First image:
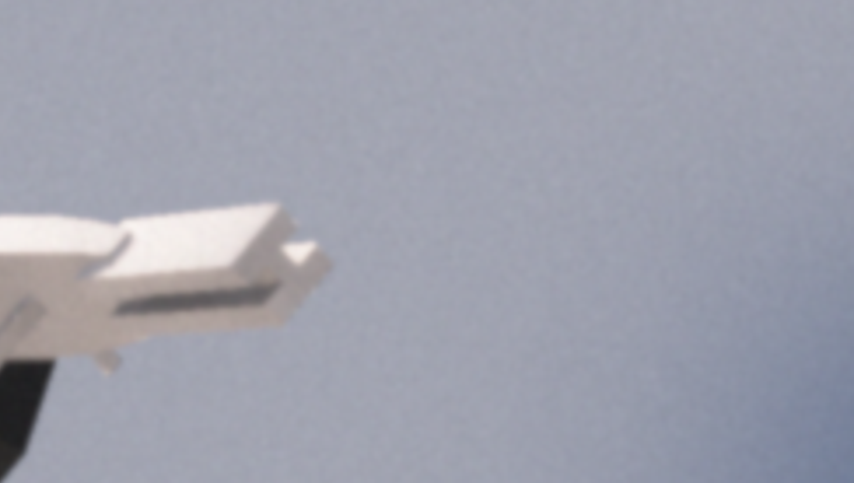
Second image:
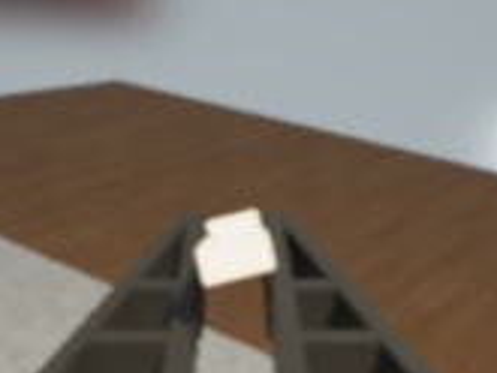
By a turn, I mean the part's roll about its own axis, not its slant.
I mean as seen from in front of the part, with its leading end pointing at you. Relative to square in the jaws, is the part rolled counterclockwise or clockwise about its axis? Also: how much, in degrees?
Clockwise, 14 deg

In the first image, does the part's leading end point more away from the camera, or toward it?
Toward
